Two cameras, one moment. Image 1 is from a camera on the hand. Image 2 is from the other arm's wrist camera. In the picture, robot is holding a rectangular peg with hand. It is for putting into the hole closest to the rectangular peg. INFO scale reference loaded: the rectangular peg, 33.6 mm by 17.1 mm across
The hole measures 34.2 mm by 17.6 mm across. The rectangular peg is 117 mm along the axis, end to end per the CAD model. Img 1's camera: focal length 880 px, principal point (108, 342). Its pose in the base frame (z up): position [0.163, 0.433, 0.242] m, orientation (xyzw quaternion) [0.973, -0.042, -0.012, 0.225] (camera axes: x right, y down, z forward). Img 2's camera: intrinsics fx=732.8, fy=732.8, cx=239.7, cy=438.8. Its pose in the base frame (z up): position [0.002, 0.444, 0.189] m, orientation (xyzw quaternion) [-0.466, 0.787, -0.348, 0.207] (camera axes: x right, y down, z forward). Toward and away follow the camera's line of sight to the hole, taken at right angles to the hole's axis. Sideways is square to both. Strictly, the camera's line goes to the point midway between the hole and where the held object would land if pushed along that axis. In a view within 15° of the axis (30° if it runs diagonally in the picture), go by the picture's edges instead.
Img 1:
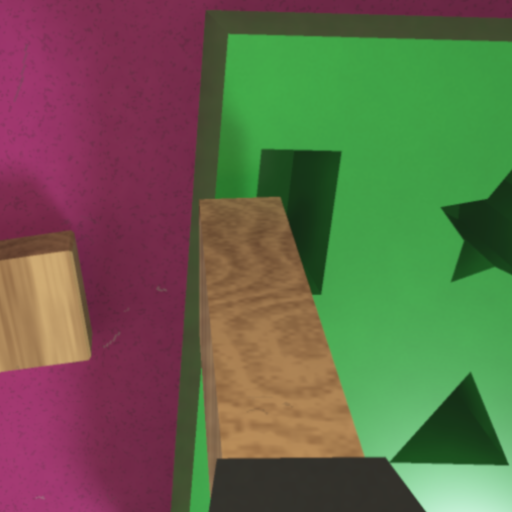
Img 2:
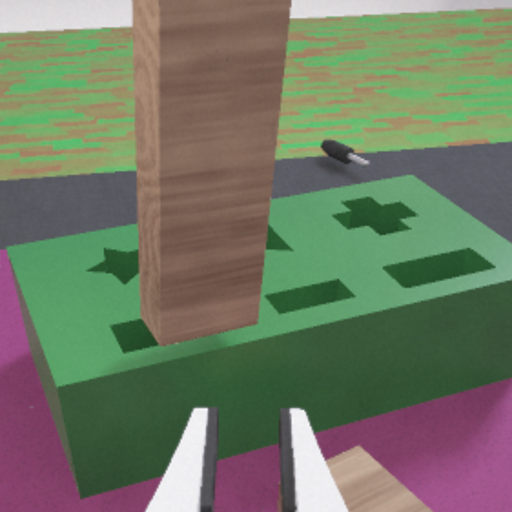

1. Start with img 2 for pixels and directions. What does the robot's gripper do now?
Tilt the rectangular peg's rear end 4 deg left, pivoting on its tip. Roll it 4 deg clockwise, as seen from its rear end. Shift the rectangular peg 11.3 mm left and 9.9 mm away from the camera. Then slide it straight in.
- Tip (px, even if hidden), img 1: (237, 268)
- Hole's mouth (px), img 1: (292, 224)
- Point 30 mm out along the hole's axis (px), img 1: (320, 273)
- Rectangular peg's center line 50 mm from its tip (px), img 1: (257, 388)
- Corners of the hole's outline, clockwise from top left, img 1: (261, 148), (341, 150), (321, 294), (246, 293)
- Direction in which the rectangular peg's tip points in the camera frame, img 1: [0.06, -0.49, 0.87]
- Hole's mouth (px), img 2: (165, 328)
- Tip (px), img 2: (199, 322)
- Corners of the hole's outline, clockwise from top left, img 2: (109, 325), (203, 305), (221, 331), (123, 353)
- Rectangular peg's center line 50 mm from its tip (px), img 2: (205, 171)
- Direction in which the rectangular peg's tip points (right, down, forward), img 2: [-0.07, 0.72, 0.69]
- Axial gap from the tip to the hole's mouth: 8.2 mm
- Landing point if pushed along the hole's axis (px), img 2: (200, 343)
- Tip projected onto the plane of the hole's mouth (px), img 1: (233, 255)
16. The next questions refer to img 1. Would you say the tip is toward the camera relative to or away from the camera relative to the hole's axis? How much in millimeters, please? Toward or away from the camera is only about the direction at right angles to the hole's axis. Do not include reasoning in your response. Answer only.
Away, 0.9 mm
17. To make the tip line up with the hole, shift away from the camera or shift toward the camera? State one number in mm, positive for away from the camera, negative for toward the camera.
-0.9
